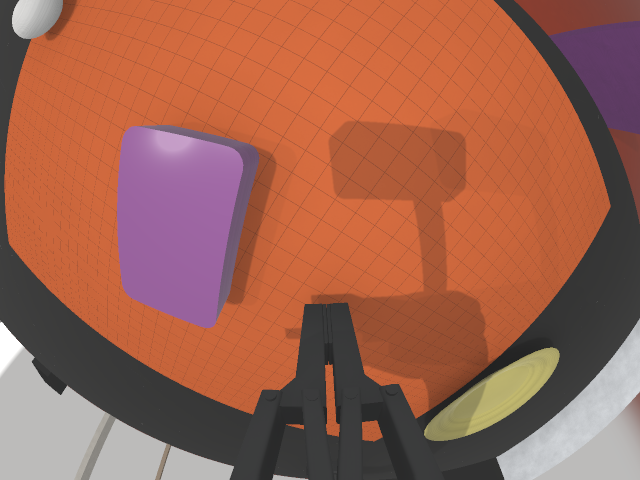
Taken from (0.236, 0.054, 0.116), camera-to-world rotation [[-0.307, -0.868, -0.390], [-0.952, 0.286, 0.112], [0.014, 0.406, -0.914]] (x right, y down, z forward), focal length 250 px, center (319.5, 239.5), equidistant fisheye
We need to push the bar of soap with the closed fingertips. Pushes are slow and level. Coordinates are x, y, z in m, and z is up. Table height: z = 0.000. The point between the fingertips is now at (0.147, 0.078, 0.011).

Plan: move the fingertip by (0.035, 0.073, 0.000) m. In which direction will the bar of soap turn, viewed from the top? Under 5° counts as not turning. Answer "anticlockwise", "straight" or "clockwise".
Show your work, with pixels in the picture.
The push goes from (326, 315) to (186, 295).
In the picture, it goes mostly left.
The center of mass is at (178, 228).
The push's line passes below the center of mass.
Pushing left, below the center of mass, turns it clockwise.
Answer: clockwise
